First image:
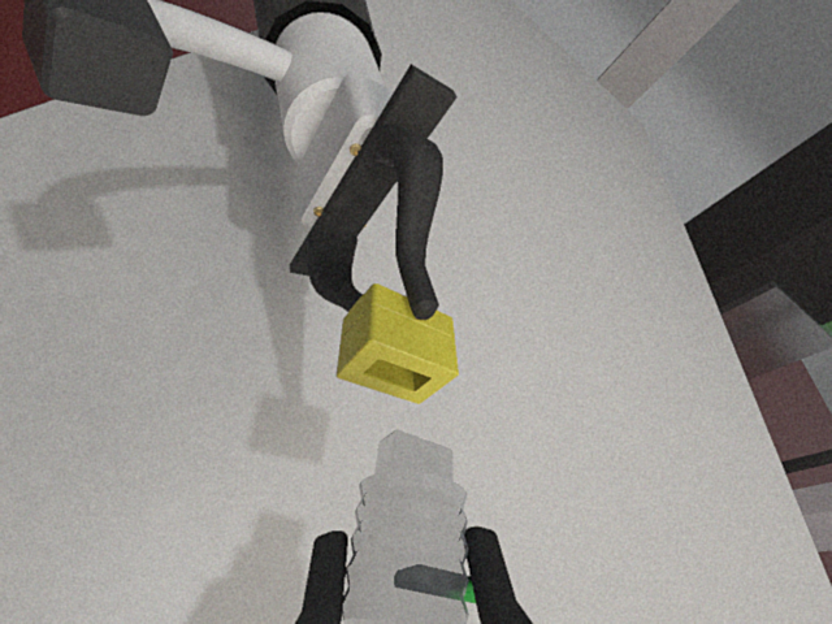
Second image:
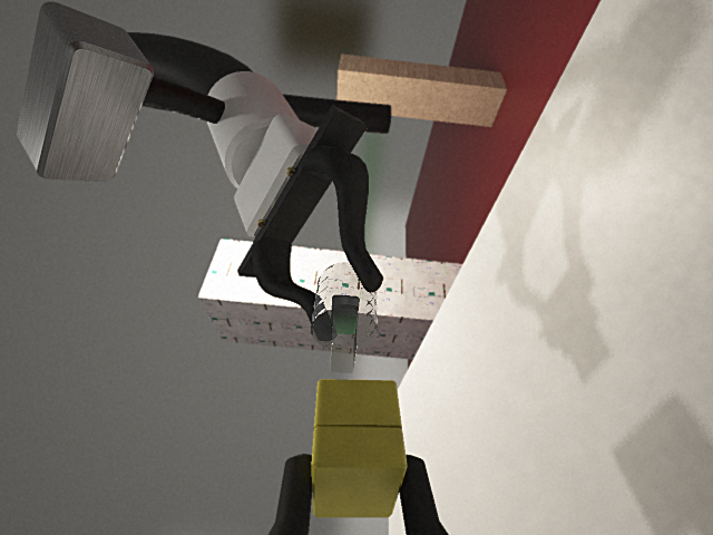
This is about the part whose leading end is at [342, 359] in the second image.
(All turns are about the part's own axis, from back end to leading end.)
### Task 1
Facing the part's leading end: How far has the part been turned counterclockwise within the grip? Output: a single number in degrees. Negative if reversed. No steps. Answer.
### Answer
29
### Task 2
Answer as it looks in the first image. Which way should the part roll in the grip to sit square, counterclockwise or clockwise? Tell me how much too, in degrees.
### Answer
counterclockwise, 29°
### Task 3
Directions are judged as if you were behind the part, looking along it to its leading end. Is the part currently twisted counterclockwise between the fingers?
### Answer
no
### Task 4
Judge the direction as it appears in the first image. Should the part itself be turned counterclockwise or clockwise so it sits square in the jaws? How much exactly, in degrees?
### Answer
counterclockwise, 29°
